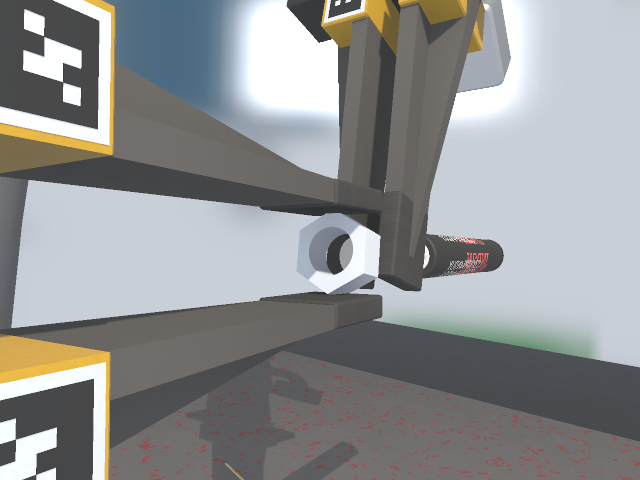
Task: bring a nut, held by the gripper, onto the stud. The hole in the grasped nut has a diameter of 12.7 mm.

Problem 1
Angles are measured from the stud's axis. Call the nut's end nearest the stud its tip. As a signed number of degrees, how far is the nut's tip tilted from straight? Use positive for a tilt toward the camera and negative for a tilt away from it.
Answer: -5°

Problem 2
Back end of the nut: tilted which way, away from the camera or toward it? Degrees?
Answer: Toward the camera, 5°

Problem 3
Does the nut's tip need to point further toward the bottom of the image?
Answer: No

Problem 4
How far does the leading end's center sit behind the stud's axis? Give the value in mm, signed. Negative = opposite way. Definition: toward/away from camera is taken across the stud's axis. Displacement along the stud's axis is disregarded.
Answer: 2.2

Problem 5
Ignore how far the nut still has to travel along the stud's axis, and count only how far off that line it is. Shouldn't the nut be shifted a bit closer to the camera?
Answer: Yes

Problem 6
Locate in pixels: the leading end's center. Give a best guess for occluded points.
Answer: [346, 256]

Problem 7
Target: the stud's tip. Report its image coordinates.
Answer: [356, 256]

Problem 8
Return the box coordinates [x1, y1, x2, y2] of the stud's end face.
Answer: [338, 235, 375, 277]

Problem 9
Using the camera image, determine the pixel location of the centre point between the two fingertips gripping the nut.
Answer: [346, 253]

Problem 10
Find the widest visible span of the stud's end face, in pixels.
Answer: 42 px

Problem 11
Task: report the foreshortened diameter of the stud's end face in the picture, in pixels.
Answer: 36 px

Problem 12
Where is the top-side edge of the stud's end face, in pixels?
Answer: [356, 235]

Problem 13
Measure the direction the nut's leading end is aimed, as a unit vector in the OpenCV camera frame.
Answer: [0.46, 0.17, 0.87]

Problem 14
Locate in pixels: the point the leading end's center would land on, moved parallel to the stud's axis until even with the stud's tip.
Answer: [349, 256]

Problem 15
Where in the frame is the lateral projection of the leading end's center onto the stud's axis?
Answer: [353, 256]

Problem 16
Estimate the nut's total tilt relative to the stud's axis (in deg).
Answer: 10°
